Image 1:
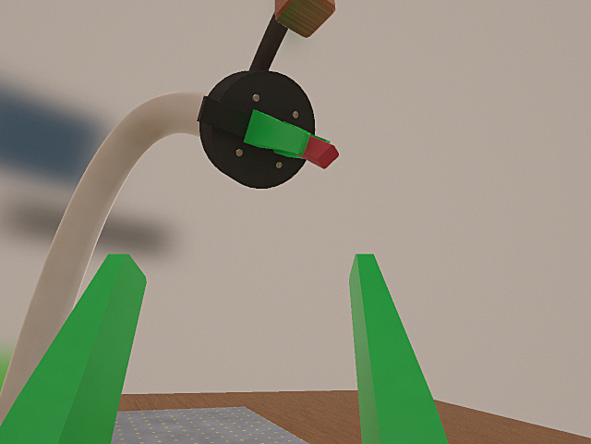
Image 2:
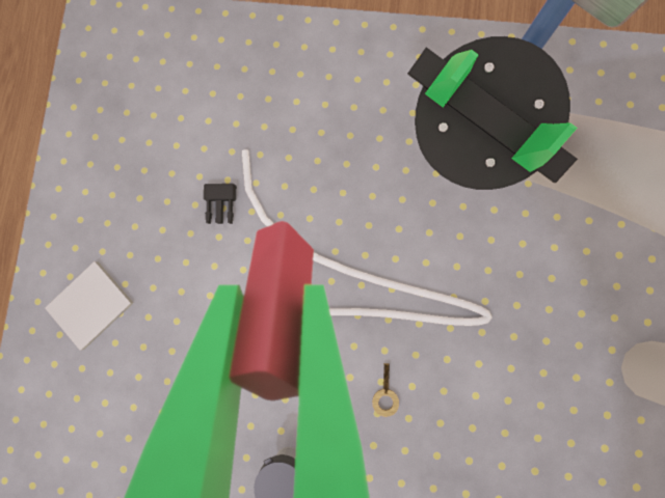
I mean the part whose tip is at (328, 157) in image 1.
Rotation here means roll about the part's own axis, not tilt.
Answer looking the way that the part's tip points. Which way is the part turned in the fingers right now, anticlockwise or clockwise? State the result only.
anticlockwise

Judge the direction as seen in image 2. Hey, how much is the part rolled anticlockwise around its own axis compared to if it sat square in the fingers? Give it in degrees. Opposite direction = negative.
30.5

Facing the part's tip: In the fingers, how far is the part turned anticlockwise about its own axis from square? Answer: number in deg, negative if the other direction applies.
-30.5

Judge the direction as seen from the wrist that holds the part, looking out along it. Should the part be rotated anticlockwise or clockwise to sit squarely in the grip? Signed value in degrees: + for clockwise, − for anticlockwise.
30.5
